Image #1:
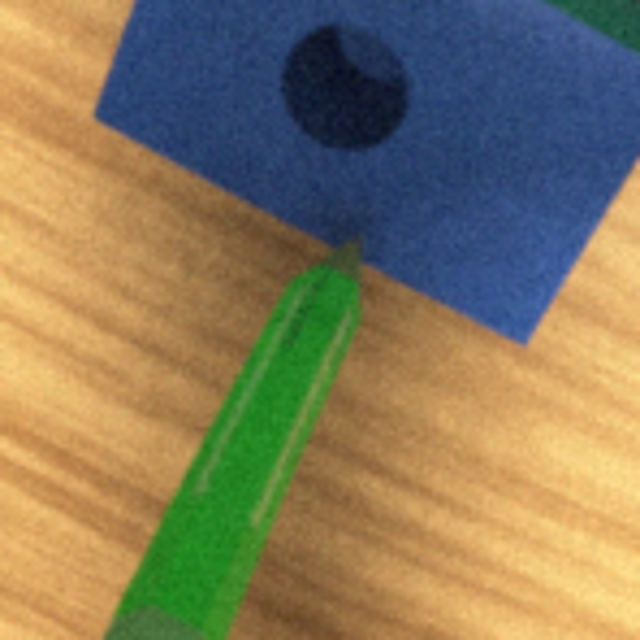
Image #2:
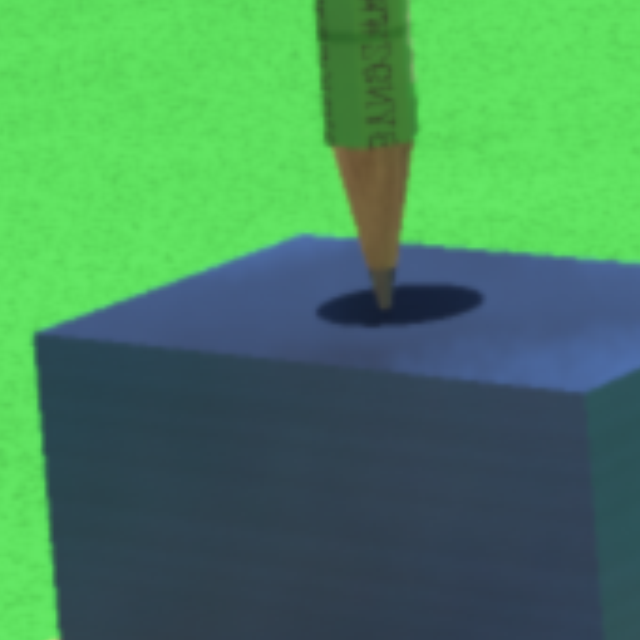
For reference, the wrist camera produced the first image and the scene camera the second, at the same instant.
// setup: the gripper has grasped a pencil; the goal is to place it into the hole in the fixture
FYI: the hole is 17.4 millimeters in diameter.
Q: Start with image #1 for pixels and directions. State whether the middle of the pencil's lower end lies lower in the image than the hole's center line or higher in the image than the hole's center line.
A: Lower
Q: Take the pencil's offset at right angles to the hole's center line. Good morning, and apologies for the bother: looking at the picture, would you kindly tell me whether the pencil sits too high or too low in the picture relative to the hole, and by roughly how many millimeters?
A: Too low, by 18.9 mm
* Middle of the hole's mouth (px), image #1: (344, 88)
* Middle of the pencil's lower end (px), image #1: (358, 236)
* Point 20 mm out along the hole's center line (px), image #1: (300, 149)
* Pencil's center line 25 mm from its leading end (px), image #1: (308, 334)
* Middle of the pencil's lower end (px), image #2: (385, 308)
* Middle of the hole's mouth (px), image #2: (400, 304)
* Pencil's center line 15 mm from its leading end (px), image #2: (373, 157)
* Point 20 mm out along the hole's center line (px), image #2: (384, 112)
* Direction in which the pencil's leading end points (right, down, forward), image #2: [0.07, 0.99, 0.07]
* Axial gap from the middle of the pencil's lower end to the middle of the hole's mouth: 4.4 mm
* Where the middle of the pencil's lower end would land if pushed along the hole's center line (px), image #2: (388, 351)
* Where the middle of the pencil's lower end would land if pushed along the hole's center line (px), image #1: (366, 221)
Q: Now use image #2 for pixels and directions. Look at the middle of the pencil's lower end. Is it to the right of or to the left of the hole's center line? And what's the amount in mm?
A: 1.5 mm left
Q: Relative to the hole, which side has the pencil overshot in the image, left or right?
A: Left
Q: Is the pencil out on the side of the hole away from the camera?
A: No
